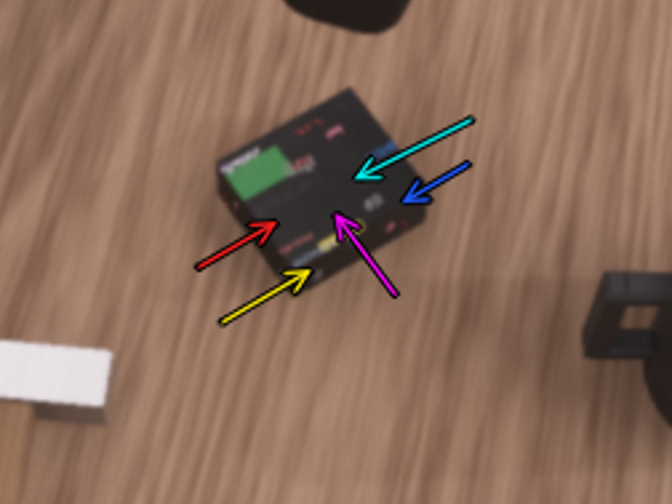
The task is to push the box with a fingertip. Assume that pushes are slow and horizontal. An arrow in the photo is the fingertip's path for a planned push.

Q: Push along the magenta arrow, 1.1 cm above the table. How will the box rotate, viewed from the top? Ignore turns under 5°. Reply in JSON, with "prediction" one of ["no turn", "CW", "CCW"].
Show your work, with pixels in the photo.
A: The push goes from (395, 294) to (337, 216).
In the photo, it goes mostly up.
The center of mass is at (321, 192).
The push's line passes through the center of mass.
Pushing up, through the center of mass, slides it with almost no turn.
Answer: {"prediction": "no turn"}
